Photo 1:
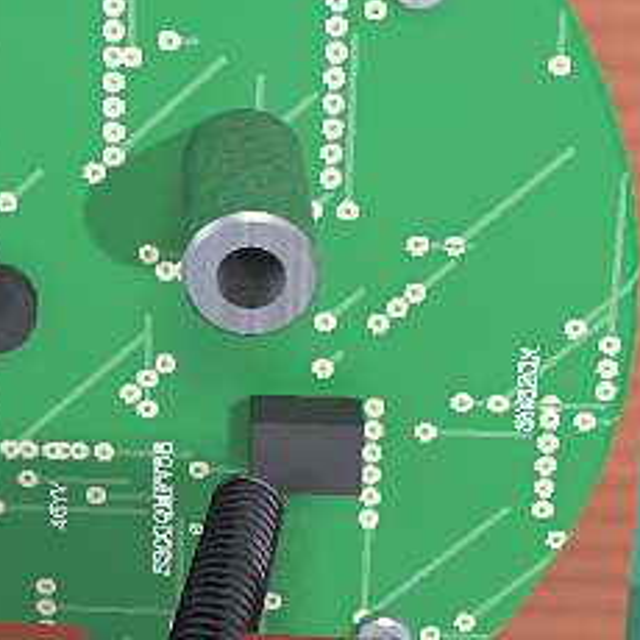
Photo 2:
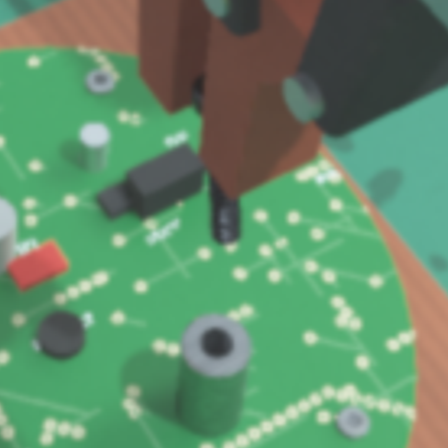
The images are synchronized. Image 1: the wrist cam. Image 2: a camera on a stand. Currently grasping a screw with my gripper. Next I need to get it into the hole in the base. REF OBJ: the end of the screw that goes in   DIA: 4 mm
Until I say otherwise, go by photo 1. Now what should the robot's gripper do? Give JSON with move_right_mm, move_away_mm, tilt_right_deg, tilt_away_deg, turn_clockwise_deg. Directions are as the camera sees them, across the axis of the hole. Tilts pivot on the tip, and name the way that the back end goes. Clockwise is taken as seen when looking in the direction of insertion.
{"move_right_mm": 0.8, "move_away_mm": 0.3, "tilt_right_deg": 12, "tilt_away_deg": 1, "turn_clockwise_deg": 0}
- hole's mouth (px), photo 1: (250, 278)
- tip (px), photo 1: (248, 504)
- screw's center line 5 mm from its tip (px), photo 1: (230, 569)
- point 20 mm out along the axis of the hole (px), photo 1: (263, 478)
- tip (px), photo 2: (226, 235)
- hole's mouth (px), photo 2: (216, 343)
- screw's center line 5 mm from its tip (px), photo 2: (224, 204)
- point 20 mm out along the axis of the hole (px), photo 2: (227, 253)
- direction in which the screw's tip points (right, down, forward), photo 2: [0.07, 0.84, 0.54]
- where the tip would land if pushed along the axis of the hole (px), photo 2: (214, 337)
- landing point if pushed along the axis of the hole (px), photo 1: (237, 274)
